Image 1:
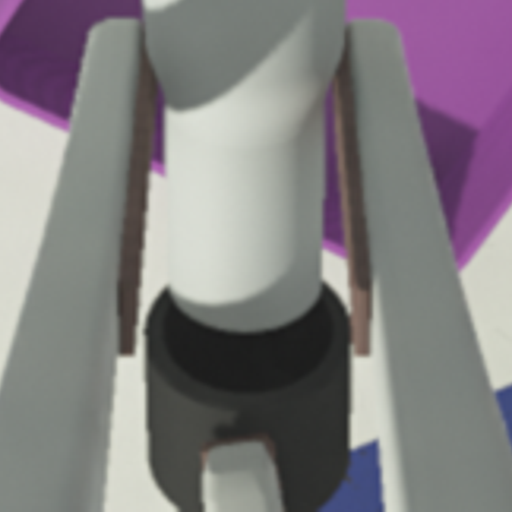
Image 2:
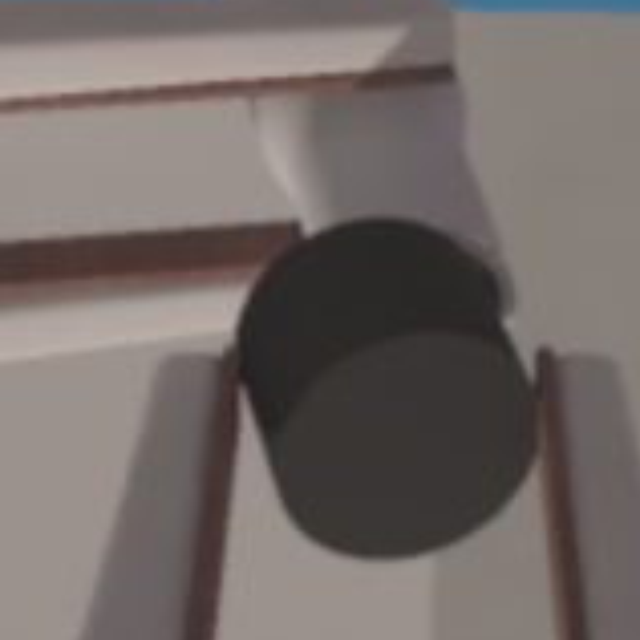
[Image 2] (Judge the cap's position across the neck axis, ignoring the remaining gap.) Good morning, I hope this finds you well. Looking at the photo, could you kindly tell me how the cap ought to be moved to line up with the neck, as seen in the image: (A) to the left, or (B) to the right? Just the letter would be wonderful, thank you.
B
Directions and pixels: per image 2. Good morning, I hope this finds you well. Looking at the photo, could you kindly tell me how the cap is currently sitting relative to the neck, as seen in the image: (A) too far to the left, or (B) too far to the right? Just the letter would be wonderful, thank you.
A
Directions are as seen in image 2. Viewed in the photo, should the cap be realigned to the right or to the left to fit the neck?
Right
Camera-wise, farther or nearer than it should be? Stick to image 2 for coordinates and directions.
Nearer
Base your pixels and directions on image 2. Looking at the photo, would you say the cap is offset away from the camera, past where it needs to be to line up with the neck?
No
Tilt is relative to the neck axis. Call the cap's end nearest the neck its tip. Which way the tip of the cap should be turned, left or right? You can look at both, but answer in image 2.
It should be turned to the right.
